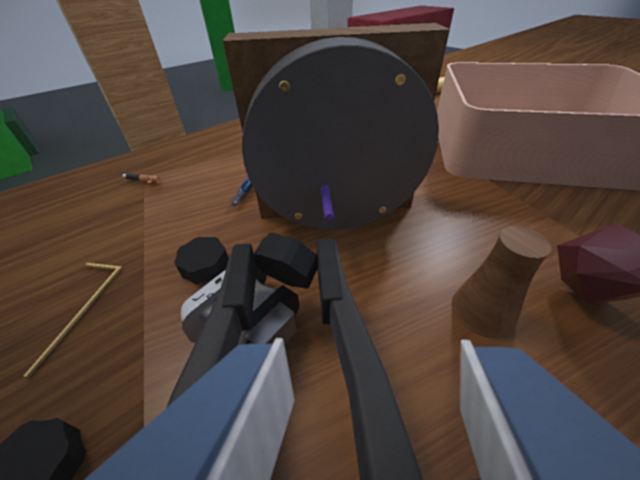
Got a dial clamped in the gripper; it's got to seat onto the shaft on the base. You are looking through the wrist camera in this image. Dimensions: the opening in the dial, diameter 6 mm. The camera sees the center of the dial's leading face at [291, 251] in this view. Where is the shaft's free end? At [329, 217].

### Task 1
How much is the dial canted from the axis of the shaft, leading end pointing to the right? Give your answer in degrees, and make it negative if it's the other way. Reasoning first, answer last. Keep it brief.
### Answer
Leading end at [291, 251]
10 mm back along its center line: [283, 267]
If it were straight, that would be at [291, 265]
The difference has a component of 8.9 px to the left
At about 1.96 px/mm, that's 8.9 / 1.96 = 4.5 mm
Its back end leans asin(4.5 / 10) = 27° that way, so its leading end points to the right
Answer: +27
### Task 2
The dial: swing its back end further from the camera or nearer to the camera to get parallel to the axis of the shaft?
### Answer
Nearer
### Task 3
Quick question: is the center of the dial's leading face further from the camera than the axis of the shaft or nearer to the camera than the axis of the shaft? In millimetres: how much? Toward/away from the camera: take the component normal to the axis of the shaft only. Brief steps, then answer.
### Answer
Leading end at [291, 251], shaft at [329, 217]
Gap along the axis ≈ 29.6 mm
Pushed straight on, it lands at [291, 215]
Its miss has a component of 4.2 px nearer to the camera
Scale that way ≈ 1.27 px/mm
Offset = 4.2 / 1.27 = 3.3 mm
Answer: 3.3 mm nearer
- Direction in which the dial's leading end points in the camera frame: [0.38, -0.80, 0.46]
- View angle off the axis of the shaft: 40°
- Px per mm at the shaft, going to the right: 1.6
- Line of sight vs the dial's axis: 68°
